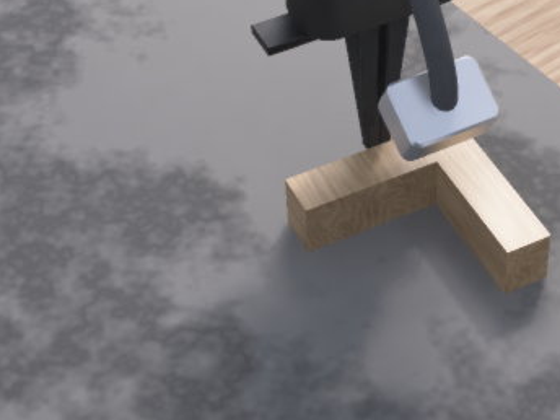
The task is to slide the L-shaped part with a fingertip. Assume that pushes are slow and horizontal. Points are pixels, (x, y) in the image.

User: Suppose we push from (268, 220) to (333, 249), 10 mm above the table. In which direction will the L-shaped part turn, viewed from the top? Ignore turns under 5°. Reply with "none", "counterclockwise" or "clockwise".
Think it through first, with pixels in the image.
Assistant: In the image, it goes mostly right.
The center of mass is at (427, 198). Projected to the push's height, it's at (427, 206).
The push's line passes below the center of mass.
Pushing right, below the center of mass, turns it counterclockwise.
Answer: counterclockwise
